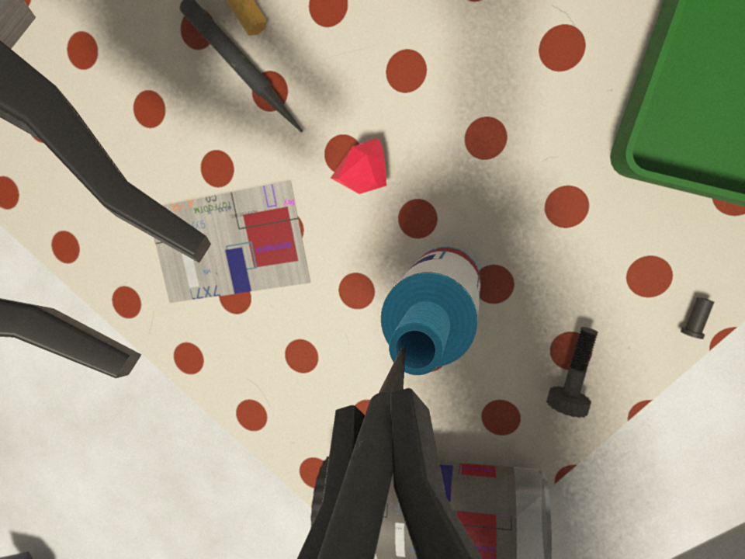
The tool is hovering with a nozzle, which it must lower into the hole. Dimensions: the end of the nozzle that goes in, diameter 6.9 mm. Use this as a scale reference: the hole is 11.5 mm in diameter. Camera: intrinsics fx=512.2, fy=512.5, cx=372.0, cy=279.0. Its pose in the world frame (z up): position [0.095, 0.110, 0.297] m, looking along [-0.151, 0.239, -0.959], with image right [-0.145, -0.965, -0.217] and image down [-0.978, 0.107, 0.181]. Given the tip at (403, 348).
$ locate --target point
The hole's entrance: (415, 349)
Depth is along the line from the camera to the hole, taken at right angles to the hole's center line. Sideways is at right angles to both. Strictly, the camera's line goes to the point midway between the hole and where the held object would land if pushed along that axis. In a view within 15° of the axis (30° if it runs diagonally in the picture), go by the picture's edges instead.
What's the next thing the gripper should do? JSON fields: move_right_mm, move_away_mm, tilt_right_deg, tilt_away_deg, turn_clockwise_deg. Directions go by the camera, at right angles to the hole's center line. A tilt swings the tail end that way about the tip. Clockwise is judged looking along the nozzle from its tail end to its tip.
{"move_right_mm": 3.2, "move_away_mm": -0.4, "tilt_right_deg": -6, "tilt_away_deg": -10, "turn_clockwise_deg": 0}
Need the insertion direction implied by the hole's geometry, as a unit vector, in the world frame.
[0.00, 0.00, -1.00]
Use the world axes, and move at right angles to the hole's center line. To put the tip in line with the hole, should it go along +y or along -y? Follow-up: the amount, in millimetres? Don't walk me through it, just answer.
-y, 3.0 mm
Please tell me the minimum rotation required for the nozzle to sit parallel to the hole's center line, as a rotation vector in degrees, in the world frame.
[1, 12, 0]
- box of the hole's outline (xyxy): [396, 330, 435, 368]
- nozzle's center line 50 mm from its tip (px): (369, 474)
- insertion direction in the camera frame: [0.22, -0.18, 0.96]
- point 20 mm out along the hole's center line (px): (404, 374)
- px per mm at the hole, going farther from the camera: 3.2
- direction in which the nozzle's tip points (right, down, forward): [0.19, -0.38, 0.90]
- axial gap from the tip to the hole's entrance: 2.6 mm
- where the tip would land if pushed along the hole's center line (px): (404, 345)
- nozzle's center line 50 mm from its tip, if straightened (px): (362, 428)
